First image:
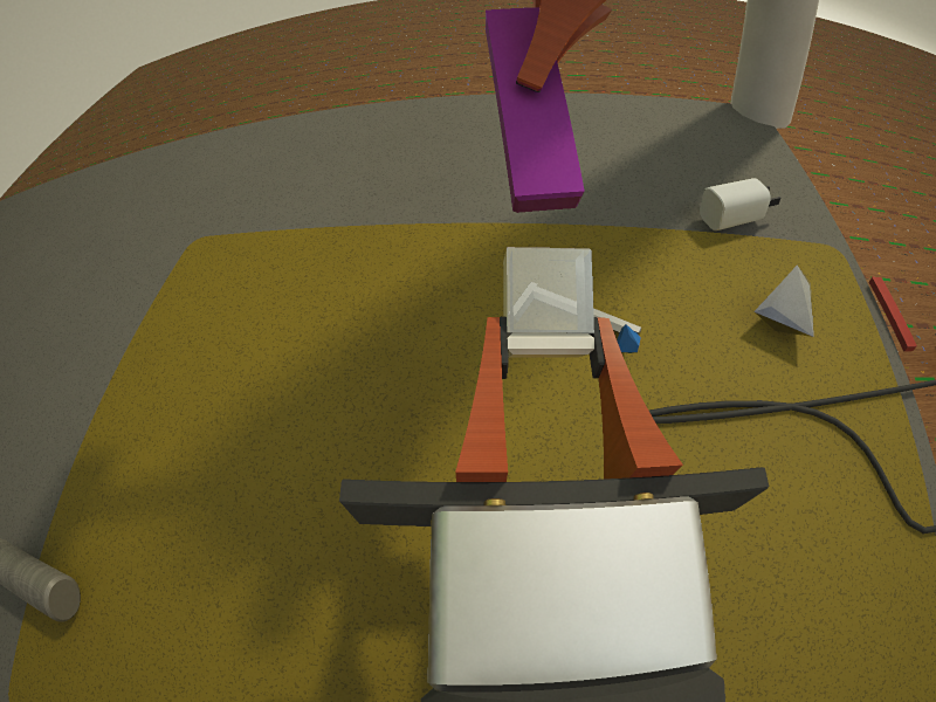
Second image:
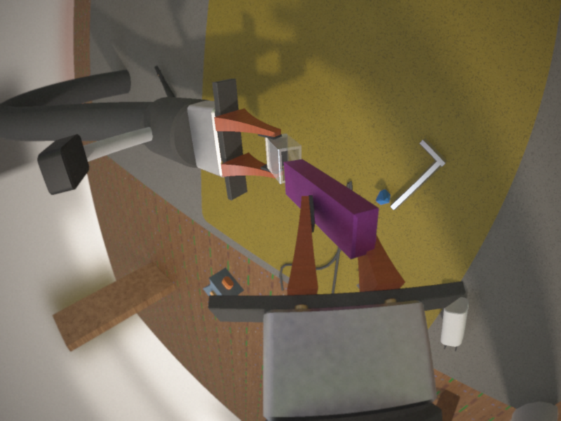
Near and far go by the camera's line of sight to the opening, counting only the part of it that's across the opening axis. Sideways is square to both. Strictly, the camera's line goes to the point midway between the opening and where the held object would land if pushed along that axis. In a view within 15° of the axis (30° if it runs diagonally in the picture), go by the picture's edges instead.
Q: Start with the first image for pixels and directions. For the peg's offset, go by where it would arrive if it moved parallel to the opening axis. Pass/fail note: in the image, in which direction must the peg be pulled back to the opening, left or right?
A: Left
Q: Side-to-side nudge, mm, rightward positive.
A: -1 mm
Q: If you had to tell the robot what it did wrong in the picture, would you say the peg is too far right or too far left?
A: I'd say it's too far right.
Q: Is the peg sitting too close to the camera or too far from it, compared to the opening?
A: Too close
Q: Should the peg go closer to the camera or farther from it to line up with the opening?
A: Farther
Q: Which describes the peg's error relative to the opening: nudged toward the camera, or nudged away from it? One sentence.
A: It's nudged toward the camera.
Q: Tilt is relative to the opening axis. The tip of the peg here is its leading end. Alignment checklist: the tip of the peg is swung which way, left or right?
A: right
